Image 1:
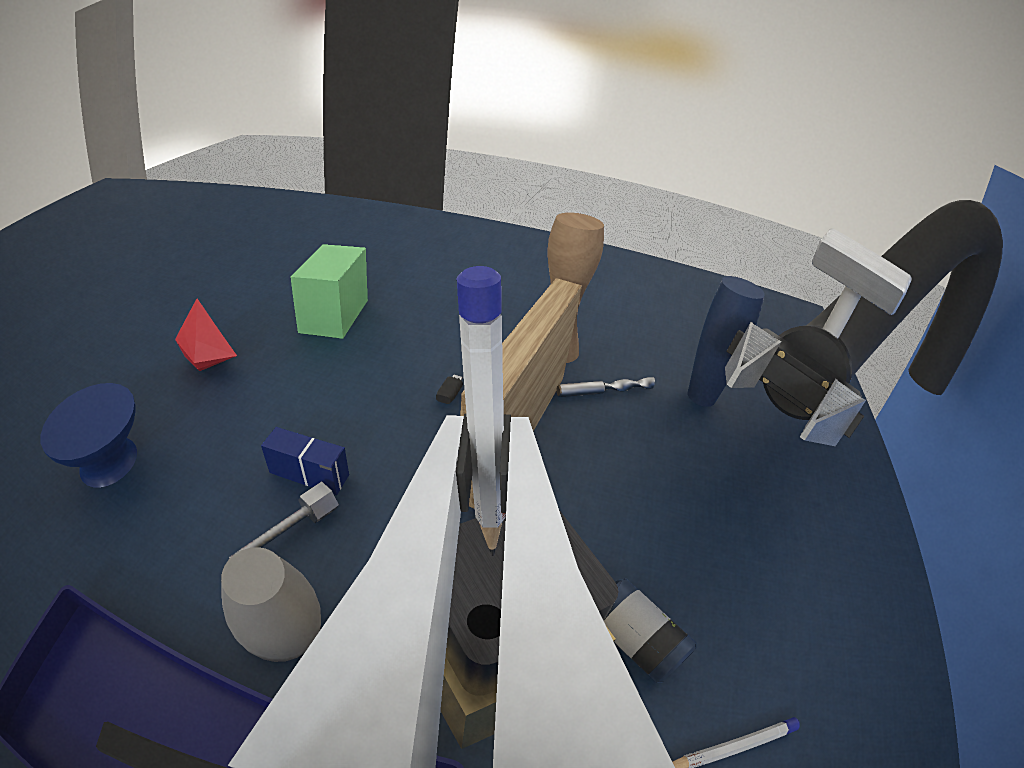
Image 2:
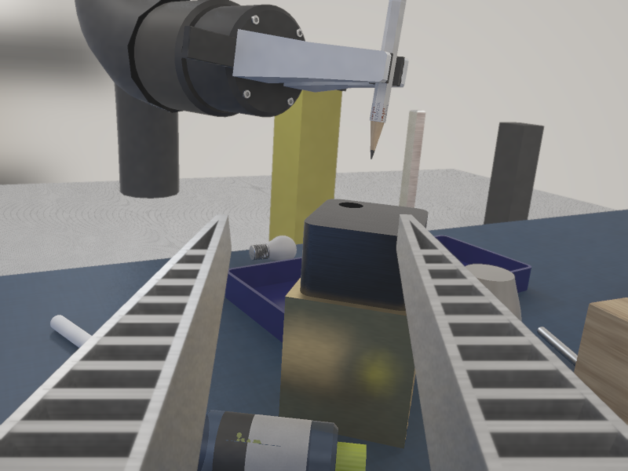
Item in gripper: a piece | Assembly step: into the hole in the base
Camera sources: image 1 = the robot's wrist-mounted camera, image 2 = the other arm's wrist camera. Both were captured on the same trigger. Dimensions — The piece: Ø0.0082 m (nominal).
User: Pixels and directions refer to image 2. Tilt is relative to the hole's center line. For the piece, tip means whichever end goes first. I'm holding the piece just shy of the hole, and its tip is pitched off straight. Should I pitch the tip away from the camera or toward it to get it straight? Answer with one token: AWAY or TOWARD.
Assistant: AWAY
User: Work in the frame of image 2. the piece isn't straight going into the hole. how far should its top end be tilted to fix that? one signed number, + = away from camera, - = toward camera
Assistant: -5°
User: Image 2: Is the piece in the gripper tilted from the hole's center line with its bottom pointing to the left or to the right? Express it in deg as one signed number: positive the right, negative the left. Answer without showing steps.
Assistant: -4
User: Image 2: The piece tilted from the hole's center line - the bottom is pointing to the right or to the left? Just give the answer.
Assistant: Left
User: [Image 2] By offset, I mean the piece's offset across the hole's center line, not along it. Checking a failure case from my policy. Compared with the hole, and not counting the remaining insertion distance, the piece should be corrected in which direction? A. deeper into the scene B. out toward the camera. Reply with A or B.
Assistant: A
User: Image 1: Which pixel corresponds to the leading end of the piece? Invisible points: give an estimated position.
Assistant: (492, 554)
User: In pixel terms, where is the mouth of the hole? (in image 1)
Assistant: (486, 621)
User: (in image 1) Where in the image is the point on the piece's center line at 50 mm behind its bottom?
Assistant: (485, 432)
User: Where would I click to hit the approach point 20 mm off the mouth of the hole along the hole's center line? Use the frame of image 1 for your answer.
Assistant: (491, 593)
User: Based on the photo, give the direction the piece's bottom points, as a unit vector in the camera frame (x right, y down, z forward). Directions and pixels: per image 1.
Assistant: [0.00, 0.79, 0.61]
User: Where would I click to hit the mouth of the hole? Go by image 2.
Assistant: (351, 205)
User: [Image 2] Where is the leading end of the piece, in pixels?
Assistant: (371, 159)
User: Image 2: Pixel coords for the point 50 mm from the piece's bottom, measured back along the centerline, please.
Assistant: (388, 56)
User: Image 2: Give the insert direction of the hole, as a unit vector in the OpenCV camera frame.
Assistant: [-0.07, 0.96, 0.28]
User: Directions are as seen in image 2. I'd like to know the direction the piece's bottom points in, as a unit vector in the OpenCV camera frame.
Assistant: [-0.15, 0.97, 0.20]
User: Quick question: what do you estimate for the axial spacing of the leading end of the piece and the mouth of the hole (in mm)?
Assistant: 25.7 mm
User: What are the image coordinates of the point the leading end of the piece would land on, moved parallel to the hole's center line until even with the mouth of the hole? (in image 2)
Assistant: (366, 209)
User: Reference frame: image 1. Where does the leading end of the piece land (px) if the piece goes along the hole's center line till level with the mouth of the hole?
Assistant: (486, 594)
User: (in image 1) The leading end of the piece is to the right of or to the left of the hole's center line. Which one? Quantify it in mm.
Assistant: Left, 1.4 mm
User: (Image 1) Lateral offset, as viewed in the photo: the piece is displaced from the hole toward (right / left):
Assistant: Left
